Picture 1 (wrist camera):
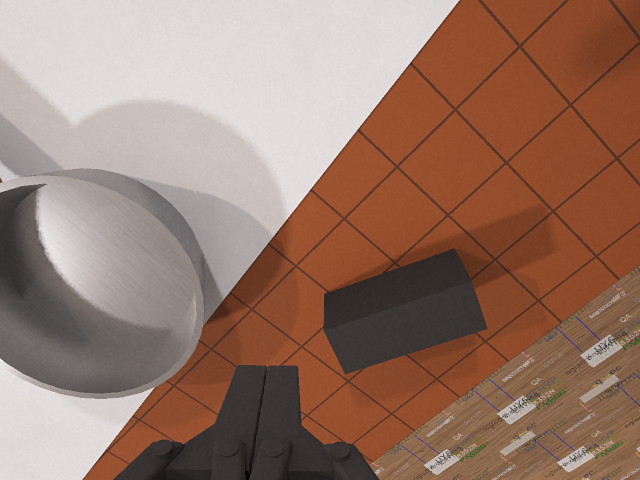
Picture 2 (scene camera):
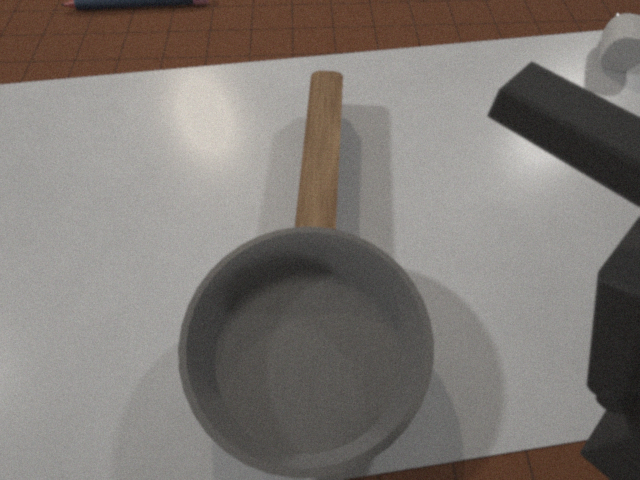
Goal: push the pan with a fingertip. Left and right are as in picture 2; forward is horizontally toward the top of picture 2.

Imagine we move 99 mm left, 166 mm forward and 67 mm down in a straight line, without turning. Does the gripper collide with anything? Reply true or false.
false
